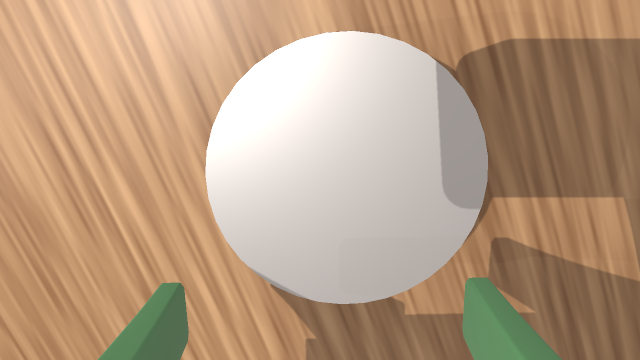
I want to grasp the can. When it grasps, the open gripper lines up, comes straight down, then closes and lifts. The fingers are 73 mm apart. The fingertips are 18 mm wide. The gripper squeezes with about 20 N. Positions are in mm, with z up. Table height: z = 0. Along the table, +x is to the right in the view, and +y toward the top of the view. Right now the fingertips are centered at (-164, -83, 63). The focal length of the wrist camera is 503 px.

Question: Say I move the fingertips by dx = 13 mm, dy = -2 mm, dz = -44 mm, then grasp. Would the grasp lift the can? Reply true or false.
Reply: false

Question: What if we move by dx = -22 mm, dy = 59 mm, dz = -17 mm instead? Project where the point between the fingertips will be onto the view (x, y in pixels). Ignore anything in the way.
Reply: (241, 74)

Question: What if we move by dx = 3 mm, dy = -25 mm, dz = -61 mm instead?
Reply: (332, 284)
